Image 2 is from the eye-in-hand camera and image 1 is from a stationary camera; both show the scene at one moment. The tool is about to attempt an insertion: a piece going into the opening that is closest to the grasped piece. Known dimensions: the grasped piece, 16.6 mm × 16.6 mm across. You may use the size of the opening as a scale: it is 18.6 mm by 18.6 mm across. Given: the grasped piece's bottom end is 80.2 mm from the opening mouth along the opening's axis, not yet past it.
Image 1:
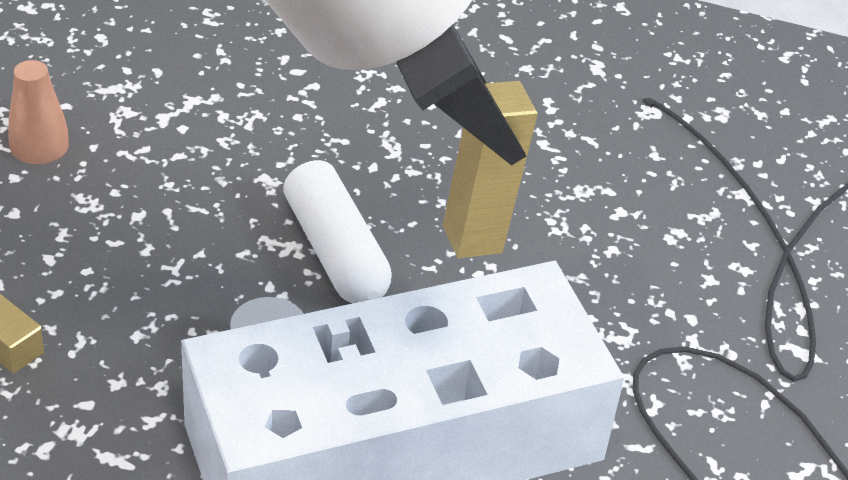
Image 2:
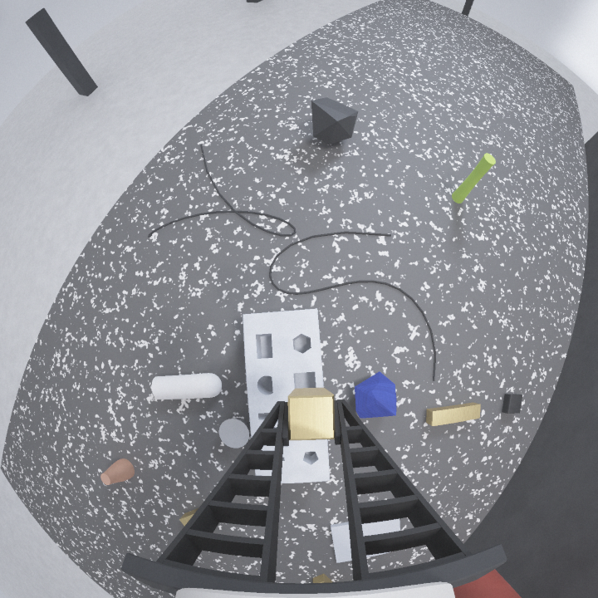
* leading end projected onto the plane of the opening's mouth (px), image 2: (309, 386)

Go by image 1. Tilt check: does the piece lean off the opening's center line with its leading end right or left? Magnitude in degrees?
left, 4 degrees

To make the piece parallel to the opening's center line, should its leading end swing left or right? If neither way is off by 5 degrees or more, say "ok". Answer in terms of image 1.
ok
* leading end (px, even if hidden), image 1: (471, 240)

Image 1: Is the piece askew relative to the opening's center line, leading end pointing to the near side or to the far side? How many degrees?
near side, 1 degree
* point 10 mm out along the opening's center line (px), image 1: (459, 365)
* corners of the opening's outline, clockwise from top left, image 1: (425, 370), (470, 359), (488, 394), (442, 405)
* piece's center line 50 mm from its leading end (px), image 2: (311, 413)
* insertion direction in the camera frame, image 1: [-0.08, 0.72, 0.69]
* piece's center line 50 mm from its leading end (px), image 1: (497, 130)
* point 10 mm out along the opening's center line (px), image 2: (304, 384)
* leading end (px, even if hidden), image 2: (309, 401)
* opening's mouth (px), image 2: (305, 383)
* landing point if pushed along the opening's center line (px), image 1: (451, 391)

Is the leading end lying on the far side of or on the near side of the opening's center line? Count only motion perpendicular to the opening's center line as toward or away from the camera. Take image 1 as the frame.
near side

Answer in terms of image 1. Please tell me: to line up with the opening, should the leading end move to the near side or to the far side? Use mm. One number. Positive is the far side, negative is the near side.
4.9
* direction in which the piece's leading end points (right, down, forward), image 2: [0.03, 0.27, 0.96]

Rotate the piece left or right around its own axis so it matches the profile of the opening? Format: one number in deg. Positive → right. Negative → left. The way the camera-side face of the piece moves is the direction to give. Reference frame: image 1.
3
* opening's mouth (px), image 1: (456, 382)

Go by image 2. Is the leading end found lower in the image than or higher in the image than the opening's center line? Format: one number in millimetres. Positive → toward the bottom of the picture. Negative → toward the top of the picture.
3.2

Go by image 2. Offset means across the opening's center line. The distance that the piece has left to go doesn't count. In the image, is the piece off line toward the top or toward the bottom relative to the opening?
Toward the bottom
